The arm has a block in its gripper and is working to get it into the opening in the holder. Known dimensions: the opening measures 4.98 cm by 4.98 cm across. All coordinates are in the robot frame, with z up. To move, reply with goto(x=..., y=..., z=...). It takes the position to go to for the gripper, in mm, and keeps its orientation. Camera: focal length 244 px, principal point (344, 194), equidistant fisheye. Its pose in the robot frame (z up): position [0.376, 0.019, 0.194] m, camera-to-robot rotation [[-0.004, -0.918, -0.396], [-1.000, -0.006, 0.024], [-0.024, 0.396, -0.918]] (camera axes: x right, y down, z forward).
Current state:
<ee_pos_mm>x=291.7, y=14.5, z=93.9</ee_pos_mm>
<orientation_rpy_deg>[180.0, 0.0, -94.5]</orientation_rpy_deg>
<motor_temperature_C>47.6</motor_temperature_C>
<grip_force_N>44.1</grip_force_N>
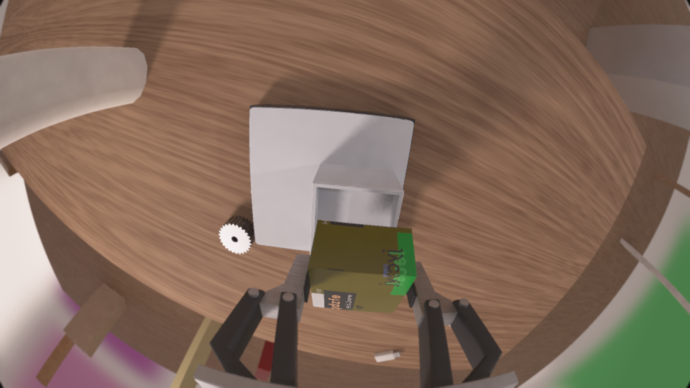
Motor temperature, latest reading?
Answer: 47.6 C

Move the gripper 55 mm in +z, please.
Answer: goto(x=291.7, y=14.5, z=148.9)

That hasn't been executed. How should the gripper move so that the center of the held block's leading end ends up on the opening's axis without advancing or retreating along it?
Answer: goto(x=294.7, y=18.1, z=93.9)
